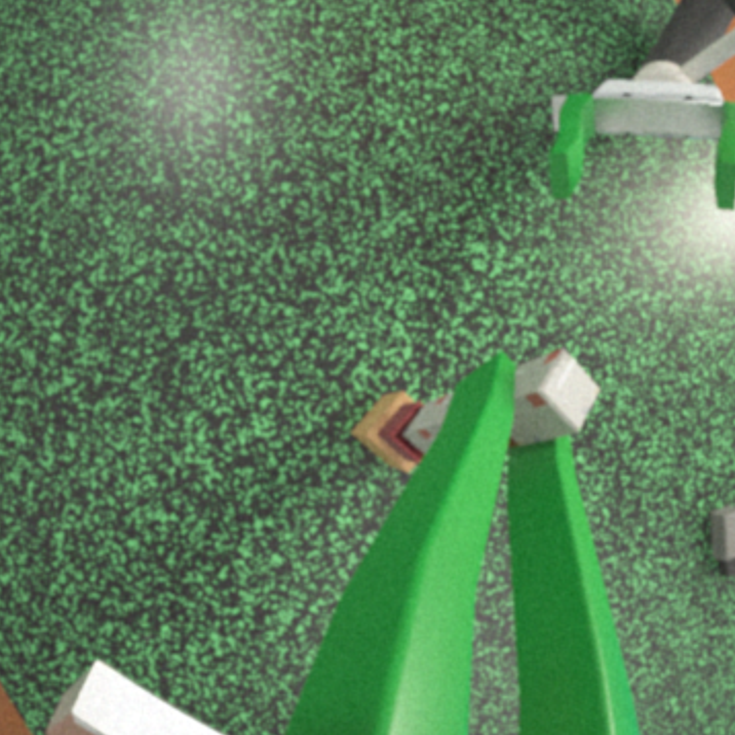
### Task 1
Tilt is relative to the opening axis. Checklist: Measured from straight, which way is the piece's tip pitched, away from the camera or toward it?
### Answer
The tip is pitched 11° toward the camera.

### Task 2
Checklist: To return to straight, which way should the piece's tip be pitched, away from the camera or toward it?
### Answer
The tip should be pitched 11° away from the camera.

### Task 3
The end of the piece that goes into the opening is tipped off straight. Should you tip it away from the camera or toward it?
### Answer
away

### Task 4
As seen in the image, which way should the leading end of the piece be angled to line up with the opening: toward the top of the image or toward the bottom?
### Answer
top

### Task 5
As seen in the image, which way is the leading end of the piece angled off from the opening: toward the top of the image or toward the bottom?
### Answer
bottom
